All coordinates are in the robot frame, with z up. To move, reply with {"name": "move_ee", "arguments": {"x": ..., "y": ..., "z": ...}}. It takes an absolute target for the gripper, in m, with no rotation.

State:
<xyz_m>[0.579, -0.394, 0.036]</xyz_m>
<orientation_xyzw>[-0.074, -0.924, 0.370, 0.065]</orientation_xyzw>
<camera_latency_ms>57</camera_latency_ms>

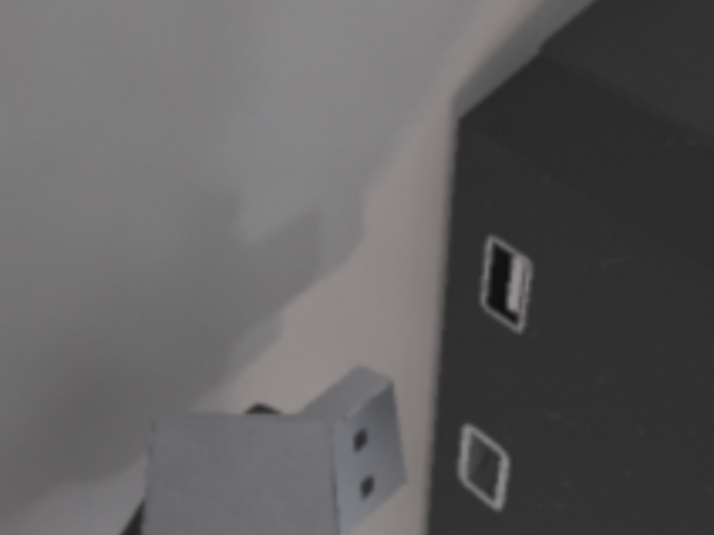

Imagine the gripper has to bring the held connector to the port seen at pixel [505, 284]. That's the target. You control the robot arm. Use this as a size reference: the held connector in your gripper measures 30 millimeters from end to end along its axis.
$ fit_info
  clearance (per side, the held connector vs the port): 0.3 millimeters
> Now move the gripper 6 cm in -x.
{"name": "move_ee", "arguments": {"x": 0.519, "y": -0.394, "z": 0.036}}

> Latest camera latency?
57 ms
